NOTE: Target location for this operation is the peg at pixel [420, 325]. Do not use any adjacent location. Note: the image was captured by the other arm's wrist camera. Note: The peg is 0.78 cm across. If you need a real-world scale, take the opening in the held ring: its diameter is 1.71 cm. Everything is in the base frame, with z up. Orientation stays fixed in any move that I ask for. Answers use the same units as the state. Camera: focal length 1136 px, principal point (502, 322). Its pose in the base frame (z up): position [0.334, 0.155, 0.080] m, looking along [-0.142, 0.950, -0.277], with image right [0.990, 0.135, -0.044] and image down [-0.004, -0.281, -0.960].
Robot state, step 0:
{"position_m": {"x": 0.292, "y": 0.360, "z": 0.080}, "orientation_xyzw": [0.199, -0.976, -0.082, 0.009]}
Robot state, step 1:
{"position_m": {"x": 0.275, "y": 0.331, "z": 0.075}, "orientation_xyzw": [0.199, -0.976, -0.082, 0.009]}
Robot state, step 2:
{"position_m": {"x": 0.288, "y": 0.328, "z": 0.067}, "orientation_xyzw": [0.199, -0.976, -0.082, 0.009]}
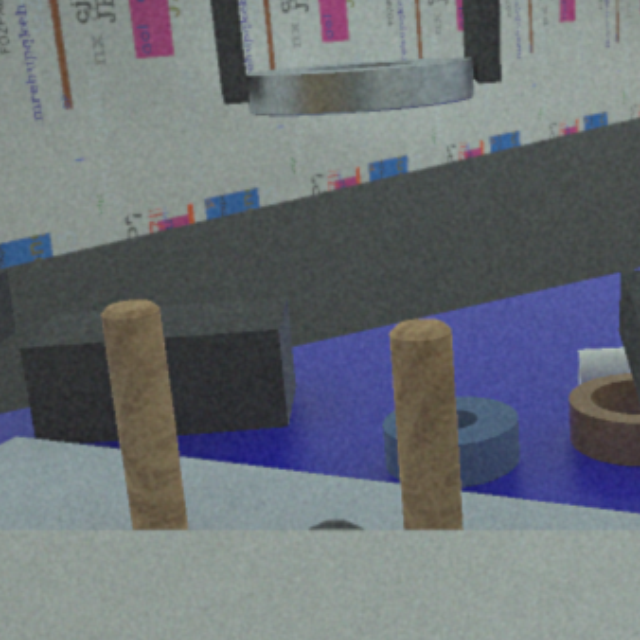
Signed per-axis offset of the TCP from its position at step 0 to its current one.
{"x": -0.004, "y": -0.032, "z": -0.013}

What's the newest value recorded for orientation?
[0.199, -0.976, -0.082, 0.009]
